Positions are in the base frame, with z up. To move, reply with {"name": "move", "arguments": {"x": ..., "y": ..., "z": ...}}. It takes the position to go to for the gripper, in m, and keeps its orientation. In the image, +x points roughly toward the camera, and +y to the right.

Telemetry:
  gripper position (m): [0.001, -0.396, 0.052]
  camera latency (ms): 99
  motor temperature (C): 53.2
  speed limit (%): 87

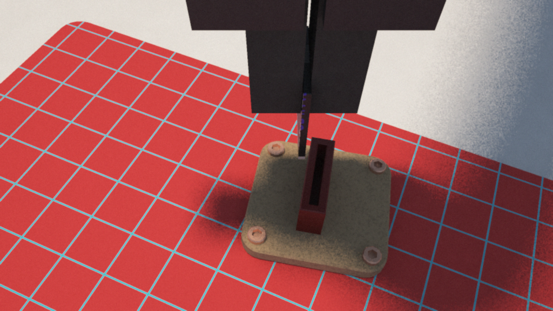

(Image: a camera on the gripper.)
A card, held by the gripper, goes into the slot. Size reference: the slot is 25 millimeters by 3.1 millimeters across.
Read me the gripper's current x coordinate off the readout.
0.001 m

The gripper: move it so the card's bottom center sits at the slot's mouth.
{"name": "move", "arguments": {"x": 0.008, "y": -0.388, "z": 0.038}}

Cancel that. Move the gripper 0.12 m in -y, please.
{"name": "move", "arguments": {"x": 0.001, "y": -0.516, "z": 0.052}}

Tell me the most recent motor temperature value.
53.2 C
